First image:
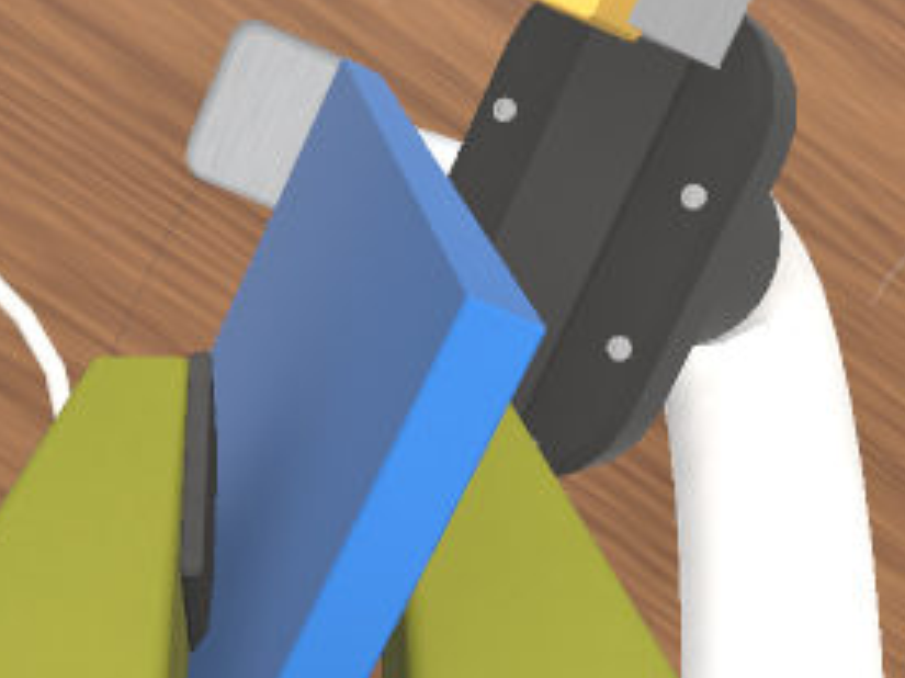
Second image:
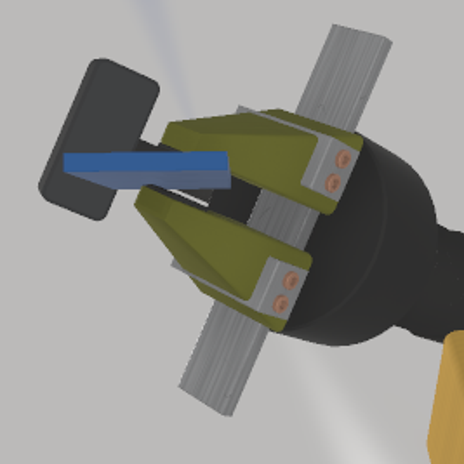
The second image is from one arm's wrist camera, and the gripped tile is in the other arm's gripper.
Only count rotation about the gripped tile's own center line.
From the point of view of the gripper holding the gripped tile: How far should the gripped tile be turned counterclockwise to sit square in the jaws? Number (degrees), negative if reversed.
24
